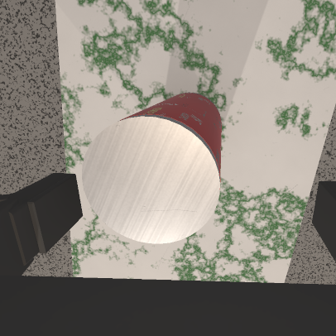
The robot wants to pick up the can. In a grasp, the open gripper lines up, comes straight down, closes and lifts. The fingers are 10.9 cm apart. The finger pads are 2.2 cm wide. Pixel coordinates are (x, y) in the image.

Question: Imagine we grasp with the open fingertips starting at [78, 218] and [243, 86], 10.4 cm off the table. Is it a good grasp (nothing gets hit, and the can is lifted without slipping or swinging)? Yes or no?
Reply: Yes
